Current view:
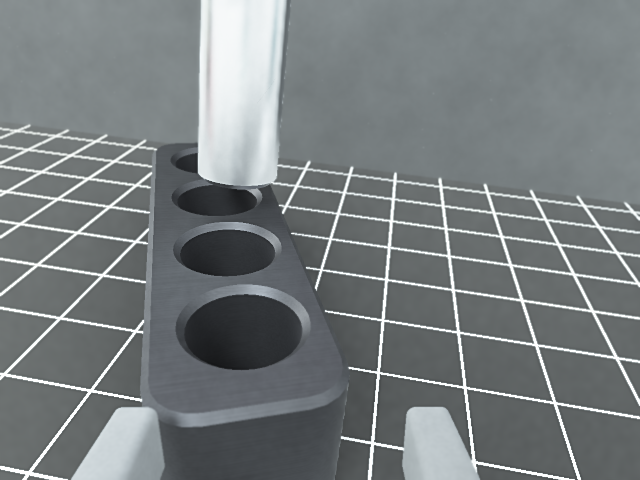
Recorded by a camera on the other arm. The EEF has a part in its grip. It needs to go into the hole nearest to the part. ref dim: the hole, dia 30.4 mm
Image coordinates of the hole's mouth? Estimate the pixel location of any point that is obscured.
(217, 195)
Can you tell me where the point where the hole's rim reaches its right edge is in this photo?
(257, 195)
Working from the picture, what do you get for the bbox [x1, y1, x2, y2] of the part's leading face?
[203, 169, 270, 189]
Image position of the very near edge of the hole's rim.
(217, 213)
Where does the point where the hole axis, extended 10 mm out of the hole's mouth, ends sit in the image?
(217, 171)
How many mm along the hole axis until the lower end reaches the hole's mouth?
9.1 mm
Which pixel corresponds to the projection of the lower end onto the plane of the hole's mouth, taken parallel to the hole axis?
(237, 200)
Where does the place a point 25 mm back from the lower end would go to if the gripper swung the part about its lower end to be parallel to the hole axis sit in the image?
(237, 112)
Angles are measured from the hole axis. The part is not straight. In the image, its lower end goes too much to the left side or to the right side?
left
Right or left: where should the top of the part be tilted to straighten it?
left
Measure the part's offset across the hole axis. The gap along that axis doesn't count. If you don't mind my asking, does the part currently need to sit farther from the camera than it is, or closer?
farther
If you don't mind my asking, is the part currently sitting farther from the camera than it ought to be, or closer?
closer
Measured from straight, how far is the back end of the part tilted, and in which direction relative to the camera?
6°, away from the camera
